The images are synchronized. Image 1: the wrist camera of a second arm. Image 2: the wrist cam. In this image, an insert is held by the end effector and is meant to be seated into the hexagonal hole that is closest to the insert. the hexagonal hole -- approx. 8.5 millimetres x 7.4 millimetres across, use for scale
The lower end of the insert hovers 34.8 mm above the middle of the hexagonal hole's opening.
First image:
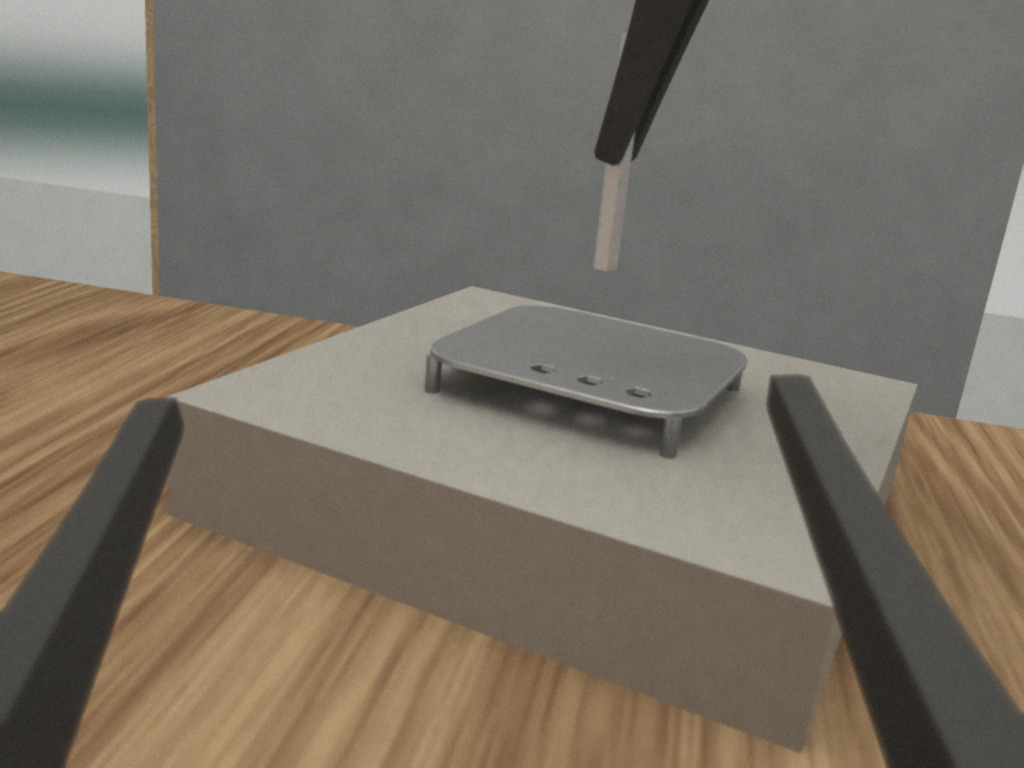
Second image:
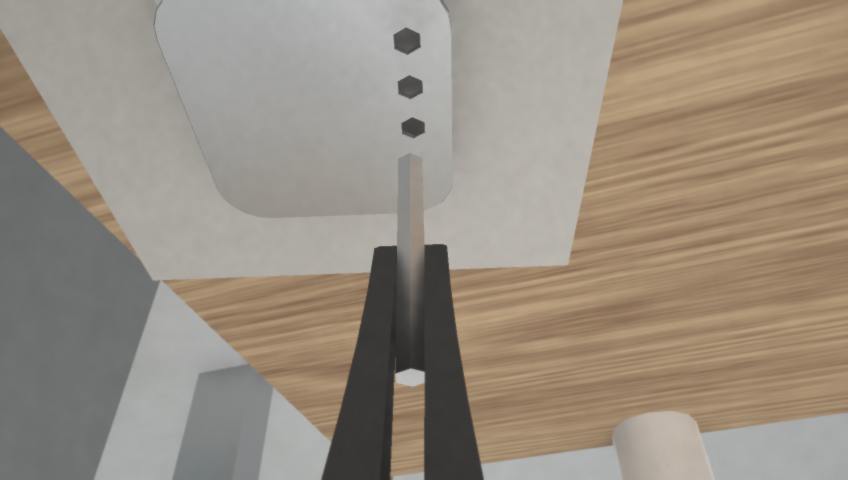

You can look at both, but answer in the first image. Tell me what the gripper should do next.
It's lined up and straight, so guide it straight in.
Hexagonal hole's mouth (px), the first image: [589, 380]
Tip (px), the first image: [604, 268]
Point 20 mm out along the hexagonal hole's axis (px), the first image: [598, 316]
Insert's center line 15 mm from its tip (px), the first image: [611, 216]
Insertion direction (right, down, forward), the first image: [-0.10, 0.94, 0.33]
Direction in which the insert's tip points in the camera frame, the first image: [-0.09, 0.94, 0.34]
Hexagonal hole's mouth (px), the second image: [410, 87]
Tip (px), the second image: [410, 163]
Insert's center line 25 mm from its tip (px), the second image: [410, 232]
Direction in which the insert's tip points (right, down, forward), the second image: [-0.03, -0.75, 0.66]
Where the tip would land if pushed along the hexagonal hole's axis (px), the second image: [410, 87]
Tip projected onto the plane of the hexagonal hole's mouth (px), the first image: [590, 380]
